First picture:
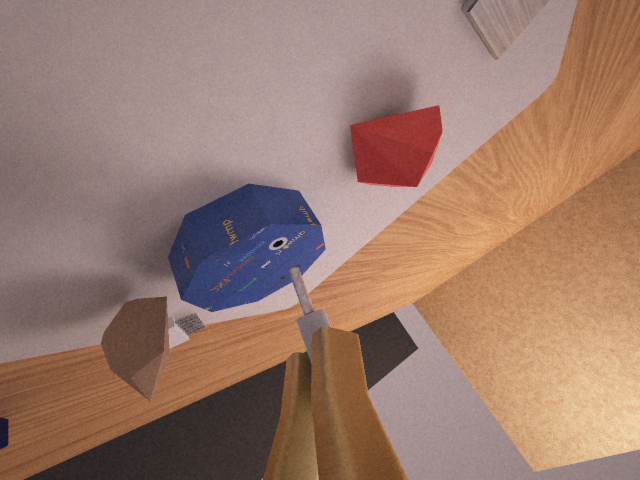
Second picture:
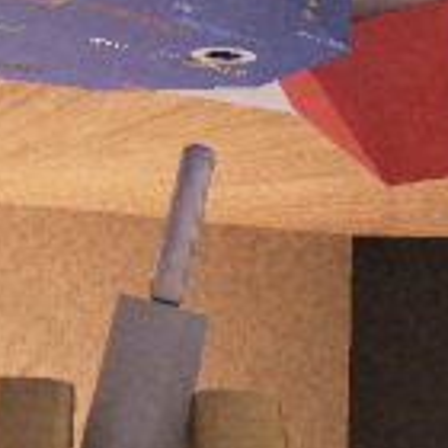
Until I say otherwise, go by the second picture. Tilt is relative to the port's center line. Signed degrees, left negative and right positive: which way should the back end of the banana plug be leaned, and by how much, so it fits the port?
+9.4°
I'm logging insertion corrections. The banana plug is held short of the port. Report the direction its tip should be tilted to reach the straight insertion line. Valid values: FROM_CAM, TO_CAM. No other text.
TO_CAM
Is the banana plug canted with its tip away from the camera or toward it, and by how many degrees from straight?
Tip away from the camera, 4.1°
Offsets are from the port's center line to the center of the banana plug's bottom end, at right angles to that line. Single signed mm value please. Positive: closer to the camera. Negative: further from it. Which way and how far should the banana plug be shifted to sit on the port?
1
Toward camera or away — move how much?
1 mm toward the camera.
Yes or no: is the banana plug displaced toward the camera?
No
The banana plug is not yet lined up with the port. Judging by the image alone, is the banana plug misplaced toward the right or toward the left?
Toward the left
